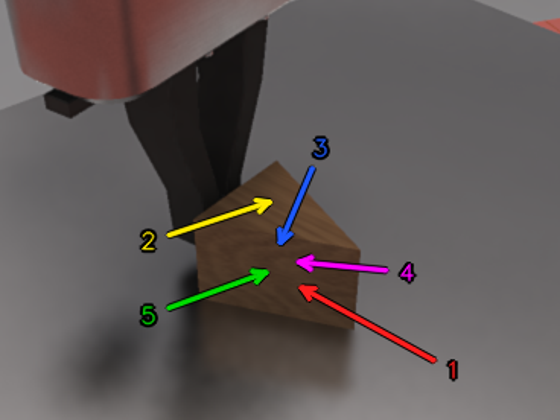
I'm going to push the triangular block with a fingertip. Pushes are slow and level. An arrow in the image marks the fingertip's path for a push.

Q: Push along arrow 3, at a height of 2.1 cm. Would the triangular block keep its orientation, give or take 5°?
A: No
